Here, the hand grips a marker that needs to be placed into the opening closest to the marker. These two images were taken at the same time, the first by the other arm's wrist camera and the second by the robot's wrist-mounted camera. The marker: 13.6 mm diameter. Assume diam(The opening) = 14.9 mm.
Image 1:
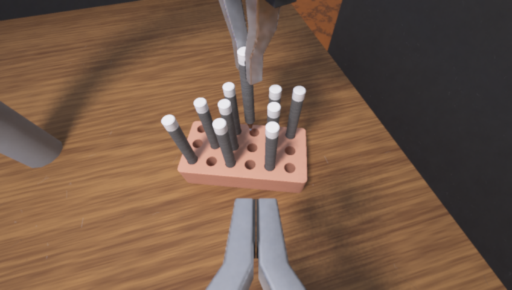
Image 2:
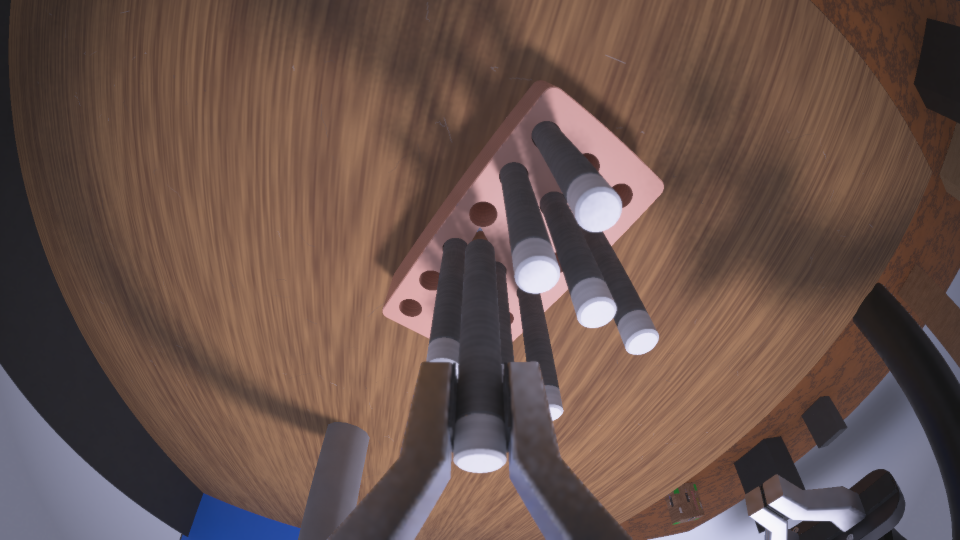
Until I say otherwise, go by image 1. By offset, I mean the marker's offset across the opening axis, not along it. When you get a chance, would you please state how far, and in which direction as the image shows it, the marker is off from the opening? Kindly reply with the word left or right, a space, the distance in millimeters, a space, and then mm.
left 5.0 mm
